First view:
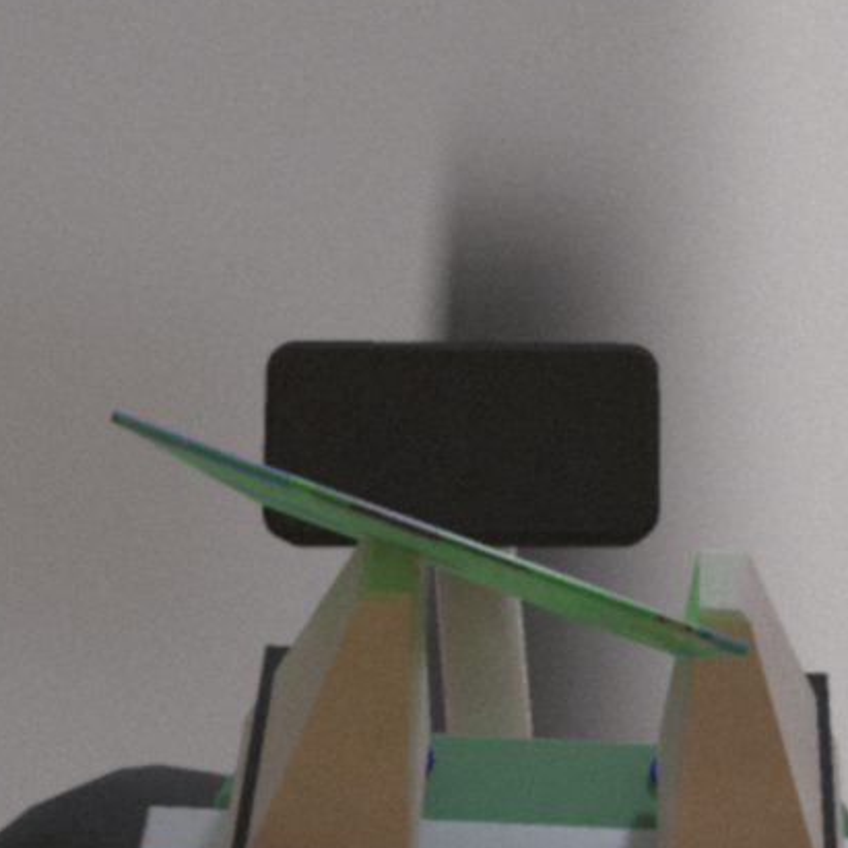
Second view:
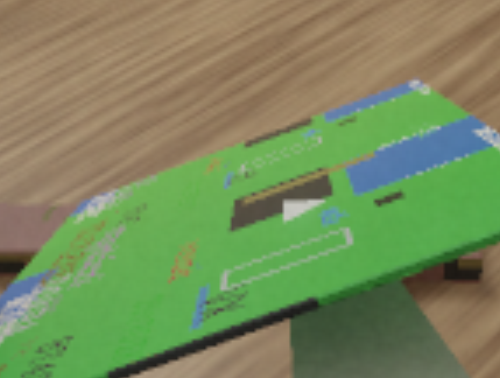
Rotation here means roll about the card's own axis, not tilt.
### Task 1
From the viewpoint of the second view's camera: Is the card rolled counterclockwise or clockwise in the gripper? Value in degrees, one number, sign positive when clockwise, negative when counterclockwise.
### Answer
-17
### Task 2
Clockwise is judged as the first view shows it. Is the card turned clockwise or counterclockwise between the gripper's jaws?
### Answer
clockwise
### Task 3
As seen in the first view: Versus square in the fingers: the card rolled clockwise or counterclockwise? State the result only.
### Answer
clockwise
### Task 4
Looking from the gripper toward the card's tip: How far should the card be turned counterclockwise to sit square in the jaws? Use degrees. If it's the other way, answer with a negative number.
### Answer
-17
